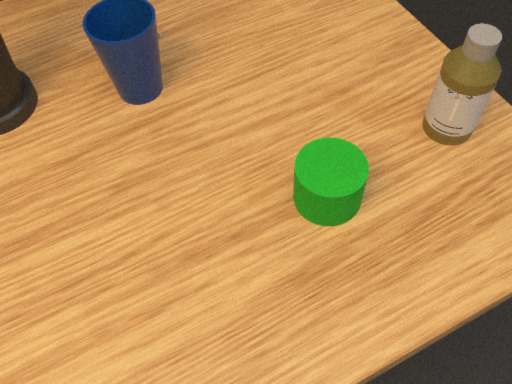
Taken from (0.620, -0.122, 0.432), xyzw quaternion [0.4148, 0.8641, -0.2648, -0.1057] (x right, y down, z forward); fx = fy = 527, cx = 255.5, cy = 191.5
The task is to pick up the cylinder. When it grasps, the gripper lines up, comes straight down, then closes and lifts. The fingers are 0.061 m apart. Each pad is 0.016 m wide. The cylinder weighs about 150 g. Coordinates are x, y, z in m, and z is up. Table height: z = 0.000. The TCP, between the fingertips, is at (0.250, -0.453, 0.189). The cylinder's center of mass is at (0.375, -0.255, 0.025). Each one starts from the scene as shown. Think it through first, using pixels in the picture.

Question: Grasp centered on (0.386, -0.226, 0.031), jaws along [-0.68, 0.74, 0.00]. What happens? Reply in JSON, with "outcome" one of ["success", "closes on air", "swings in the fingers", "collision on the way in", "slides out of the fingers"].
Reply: Open fingertips: (313, 205) and (382, 201)
Their height above the table: 0.031 m
Way in: a finger hits the cylinder at (313, 193).
Answer: {"outcome": "collision on the way in"}

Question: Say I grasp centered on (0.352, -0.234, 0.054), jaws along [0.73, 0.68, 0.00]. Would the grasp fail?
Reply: Open fingertips: (360, 132) and (372, 188)
Their height above the table: 0.054 m
Way in: clear.
Between the pads: nothing. They close 0.003 m short of it.
Answer: Yes.
